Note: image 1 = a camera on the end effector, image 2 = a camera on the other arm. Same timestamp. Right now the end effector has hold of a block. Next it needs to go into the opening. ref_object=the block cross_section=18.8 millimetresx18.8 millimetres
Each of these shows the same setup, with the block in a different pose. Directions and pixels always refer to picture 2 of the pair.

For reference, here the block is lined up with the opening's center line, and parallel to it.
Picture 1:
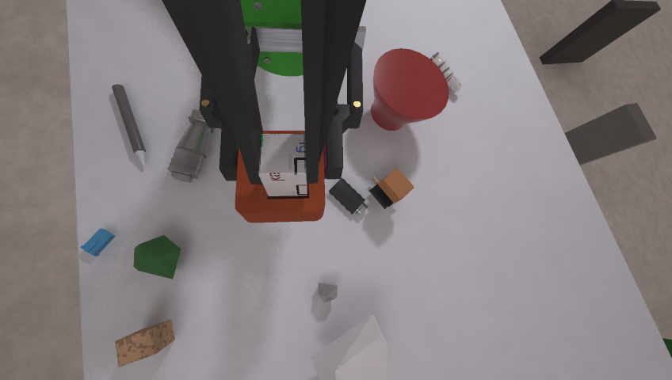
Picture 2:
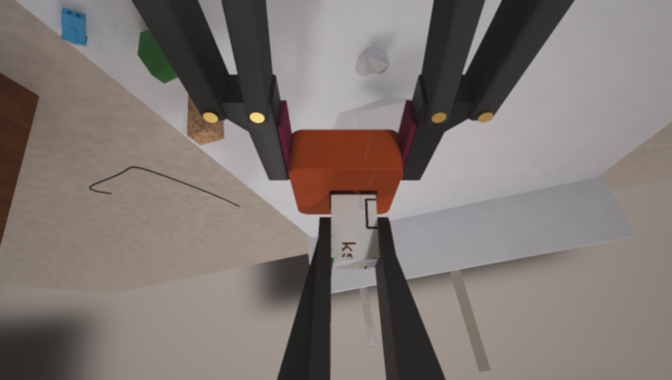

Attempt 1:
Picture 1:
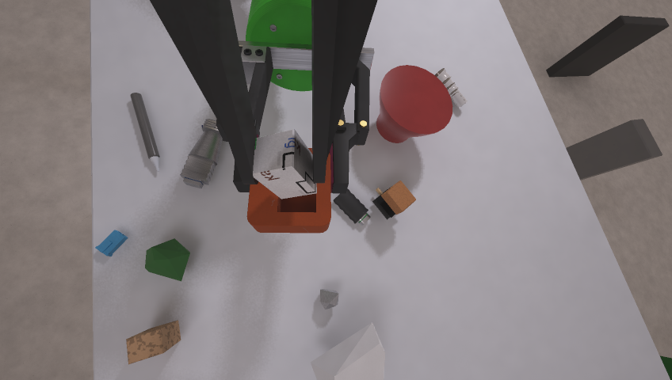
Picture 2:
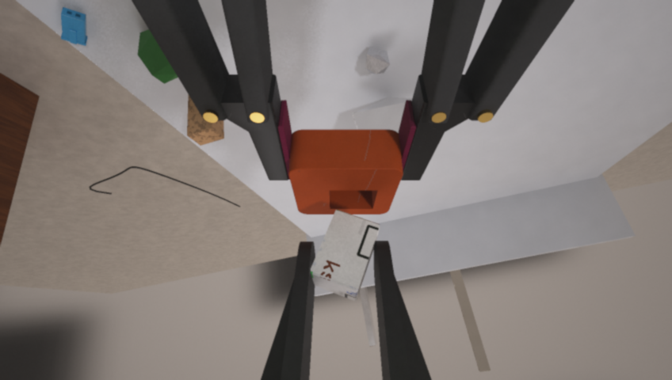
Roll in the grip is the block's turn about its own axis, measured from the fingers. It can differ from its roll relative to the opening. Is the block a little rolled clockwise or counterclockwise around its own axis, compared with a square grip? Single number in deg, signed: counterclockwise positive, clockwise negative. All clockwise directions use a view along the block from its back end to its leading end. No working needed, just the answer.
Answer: -1
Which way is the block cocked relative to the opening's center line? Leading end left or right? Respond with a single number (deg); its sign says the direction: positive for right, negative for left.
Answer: 21
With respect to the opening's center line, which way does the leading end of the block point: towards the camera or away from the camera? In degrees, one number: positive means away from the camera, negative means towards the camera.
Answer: 5

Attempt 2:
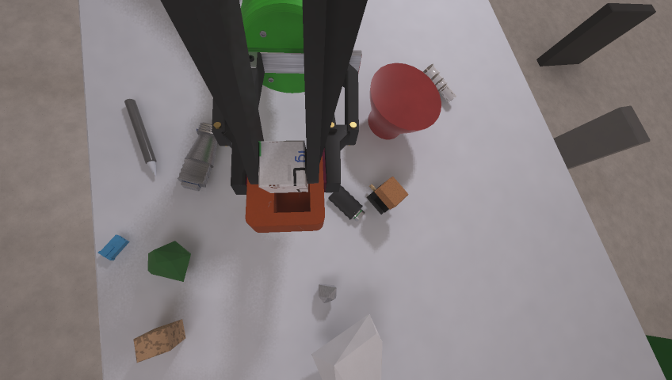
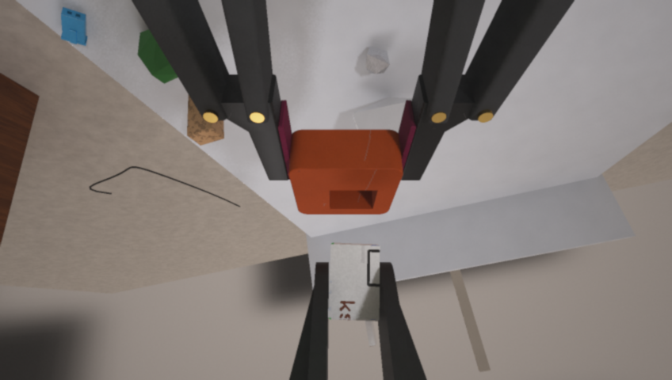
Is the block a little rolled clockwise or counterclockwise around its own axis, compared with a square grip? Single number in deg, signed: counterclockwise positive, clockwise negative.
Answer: 0
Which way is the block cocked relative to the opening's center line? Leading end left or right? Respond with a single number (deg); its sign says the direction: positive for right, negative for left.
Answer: 3
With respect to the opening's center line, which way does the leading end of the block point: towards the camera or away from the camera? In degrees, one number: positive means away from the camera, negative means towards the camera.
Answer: -14
